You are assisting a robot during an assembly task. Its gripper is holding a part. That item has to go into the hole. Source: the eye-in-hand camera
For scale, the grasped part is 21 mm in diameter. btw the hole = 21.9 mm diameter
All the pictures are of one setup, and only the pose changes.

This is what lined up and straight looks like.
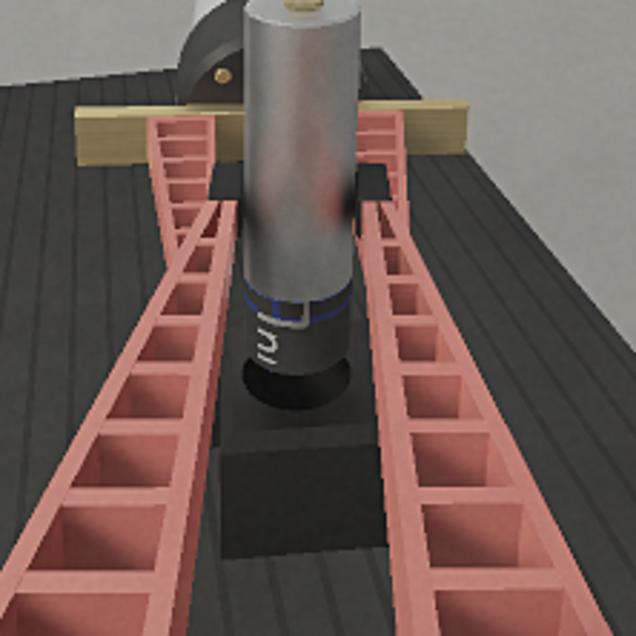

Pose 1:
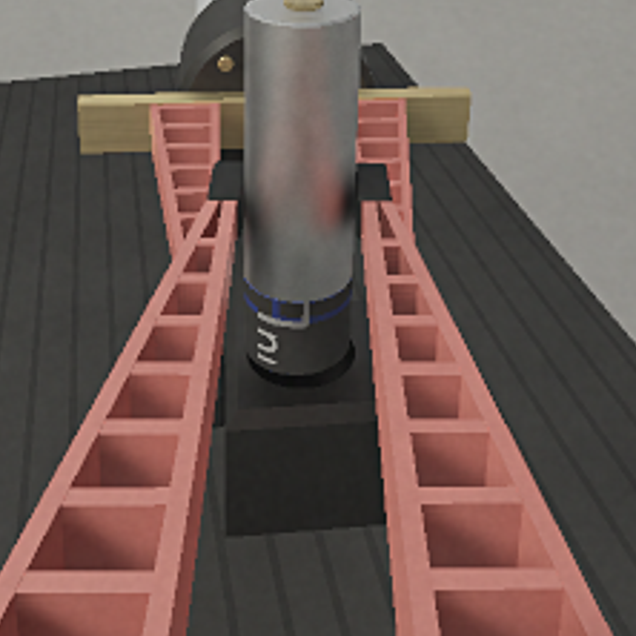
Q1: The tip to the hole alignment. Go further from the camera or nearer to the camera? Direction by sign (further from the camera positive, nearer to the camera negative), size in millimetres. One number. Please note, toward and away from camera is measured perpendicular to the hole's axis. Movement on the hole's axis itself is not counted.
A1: 1.8
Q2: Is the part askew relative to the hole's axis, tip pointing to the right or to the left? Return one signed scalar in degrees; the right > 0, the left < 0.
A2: 0
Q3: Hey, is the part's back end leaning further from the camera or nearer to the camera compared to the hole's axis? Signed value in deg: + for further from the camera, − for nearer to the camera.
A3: 0
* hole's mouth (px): (301, 351)

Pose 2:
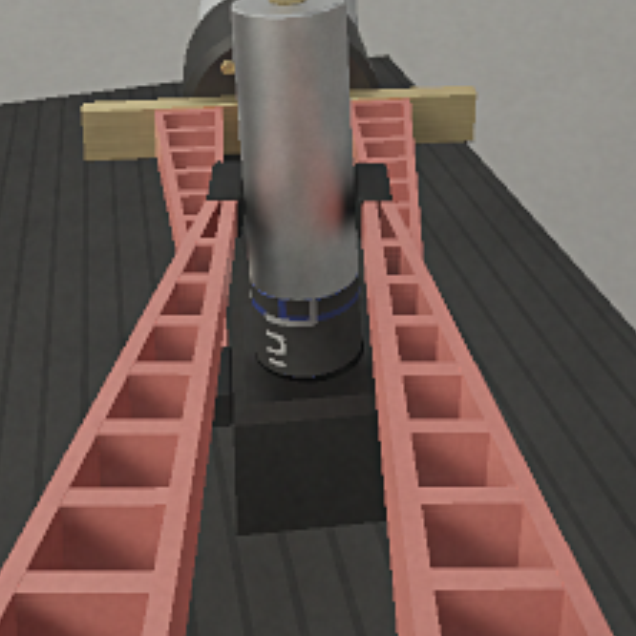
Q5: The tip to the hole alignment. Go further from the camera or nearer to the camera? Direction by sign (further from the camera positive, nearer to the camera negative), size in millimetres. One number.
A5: 2.1
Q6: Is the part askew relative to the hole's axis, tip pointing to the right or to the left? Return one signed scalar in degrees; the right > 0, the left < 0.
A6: 3
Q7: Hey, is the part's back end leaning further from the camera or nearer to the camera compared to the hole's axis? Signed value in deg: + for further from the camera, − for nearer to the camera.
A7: 2
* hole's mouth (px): (309, 345)

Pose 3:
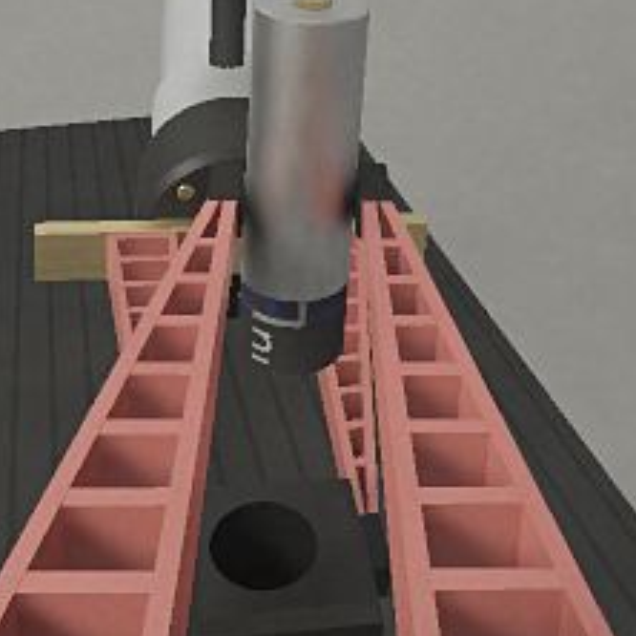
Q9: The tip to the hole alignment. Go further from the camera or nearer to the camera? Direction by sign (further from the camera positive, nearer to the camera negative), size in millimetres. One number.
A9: -5.9
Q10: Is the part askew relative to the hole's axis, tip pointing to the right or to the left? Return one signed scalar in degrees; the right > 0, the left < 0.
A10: 0
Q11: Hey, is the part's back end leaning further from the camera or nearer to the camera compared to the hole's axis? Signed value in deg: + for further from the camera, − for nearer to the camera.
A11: 0
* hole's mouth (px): (263, 543)

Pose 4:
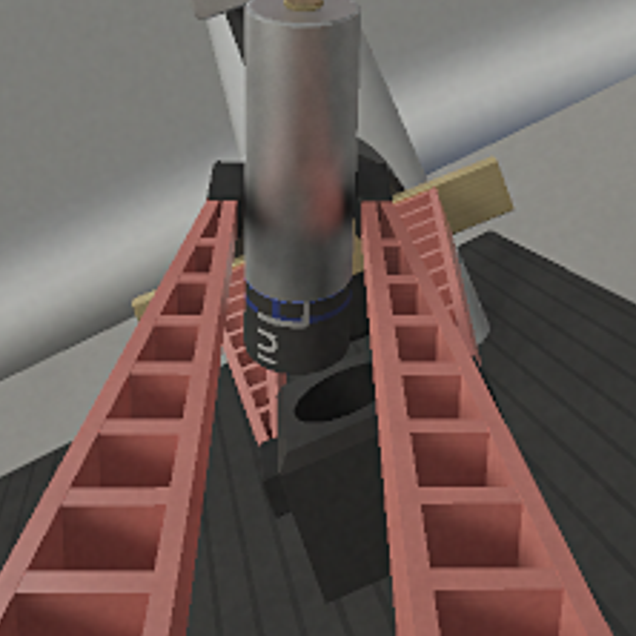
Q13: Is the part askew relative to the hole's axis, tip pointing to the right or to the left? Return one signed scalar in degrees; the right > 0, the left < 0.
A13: -18
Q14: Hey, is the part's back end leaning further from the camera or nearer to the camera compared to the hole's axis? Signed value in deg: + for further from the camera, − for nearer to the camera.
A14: -20
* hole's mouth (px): (345, 391)

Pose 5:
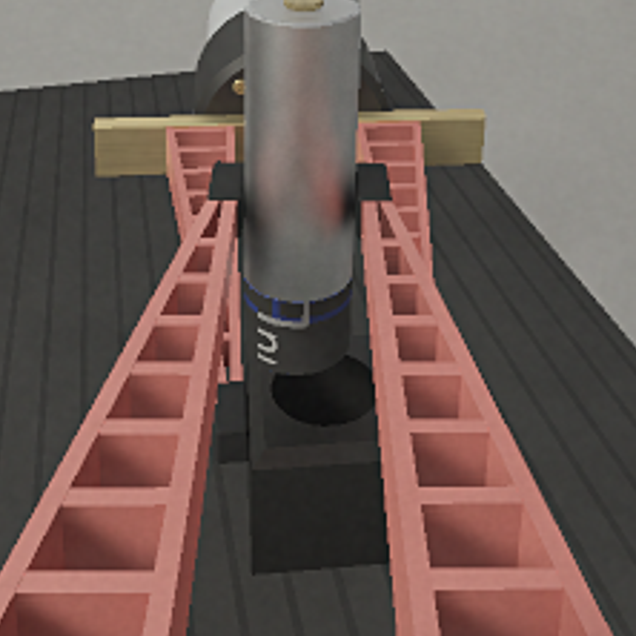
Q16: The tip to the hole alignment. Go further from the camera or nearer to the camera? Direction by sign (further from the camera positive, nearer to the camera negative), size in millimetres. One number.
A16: 0.2
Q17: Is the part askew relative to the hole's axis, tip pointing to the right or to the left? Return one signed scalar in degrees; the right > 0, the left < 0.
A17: 0
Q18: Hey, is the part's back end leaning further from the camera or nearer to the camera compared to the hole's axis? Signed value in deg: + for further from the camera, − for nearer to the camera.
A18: 0
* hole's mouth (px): (325, 386)

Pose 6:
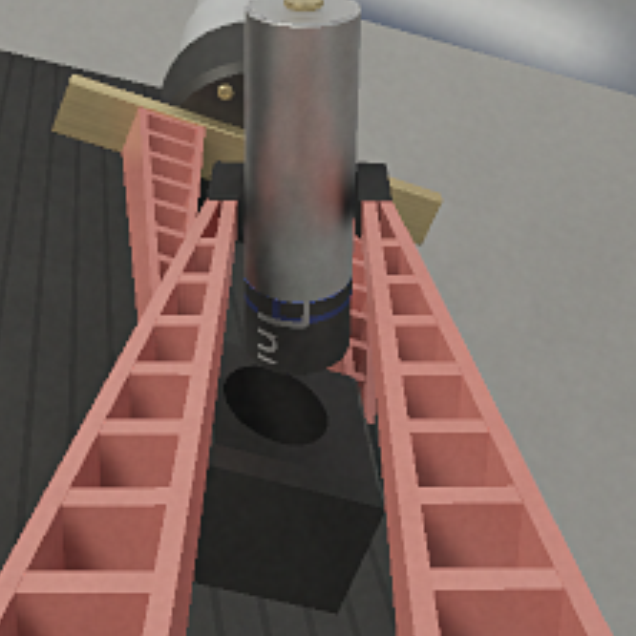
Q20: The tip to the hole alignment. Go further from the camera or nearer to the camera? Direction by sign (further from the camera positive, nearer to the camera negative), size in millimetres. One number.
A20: -4.6
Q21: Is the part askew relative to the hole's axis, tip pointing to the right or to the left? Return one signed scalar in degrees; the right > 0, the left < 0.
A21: 19
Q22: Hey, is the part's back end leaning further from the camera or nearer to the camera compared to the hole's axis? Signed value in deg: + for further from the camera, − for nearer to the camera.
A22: -9
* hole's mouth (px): (276, 403)

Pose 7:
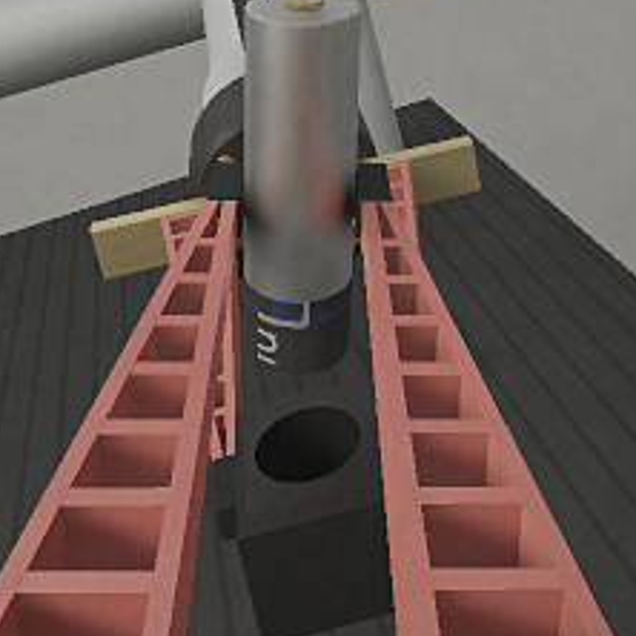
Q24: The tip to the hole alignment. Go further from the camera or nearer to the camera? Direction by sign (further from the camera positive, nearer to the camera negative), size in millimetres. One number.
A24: -1.1
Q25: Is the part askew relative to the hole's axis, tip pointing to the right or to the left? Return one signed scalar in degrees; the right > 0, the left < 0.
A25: -12
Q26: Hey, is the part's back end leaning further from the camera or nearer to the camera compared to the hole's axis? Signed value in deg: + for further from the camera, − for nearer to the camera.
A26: -6
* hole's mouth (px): (307, 442)
